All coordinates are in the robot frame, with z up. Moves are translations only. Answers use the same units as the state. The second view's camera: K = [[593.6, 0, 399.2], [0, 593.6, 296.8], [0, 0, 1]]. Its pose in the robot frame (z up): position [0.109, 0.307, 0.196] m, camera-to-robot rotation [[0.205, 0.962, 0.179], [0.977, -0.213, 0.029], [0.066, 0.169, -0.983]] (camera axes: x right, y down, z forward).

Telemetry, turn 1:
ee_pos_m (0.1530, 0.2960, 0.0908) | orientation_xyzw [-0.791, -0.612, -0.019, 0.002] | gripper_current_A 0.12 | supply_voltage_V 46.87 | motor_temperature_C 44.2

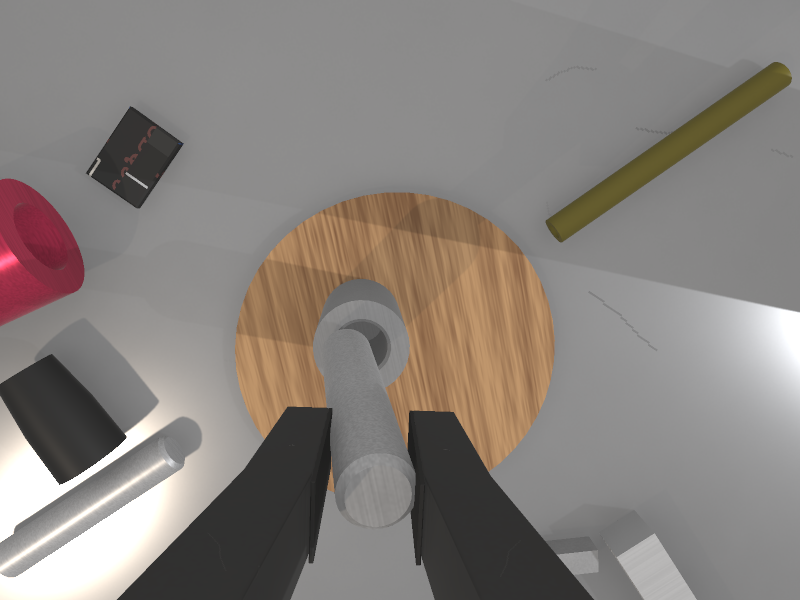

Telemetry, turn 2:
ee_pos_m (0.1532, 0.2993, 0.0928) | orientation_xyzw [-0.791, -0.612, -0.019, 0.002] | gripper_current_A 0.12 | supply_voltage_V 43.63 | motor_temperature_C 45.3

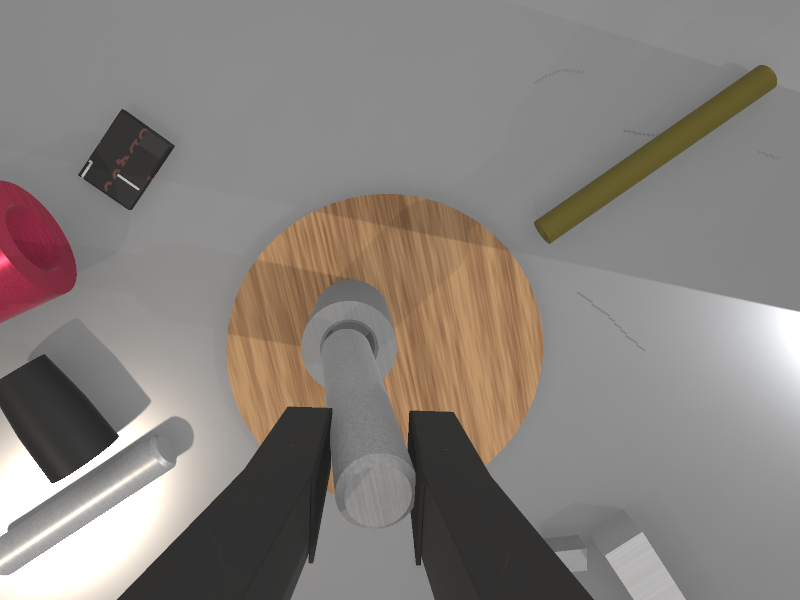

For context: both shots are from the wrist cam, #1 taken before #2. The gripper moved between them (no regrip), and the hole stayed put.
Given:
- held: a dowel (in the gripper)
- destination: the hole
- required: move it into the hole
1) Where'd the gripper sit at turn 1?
(0.1530, 0.2960, 0.0908)
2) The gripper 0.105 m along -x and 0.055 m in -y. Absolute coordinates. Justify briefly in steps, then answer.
Now at (0.1532, 0.2993, 0.0928)
Move by (-0.1050, -0.0550, 0.0000)
x: 0.1532 - 0.1050 = 0.0482
y: 0.2993 - 0.0550 = 0.2443
z: 0.0928 + 0.0000 = 0.0928
=> (0.0482, 0.2443, 0.0928)
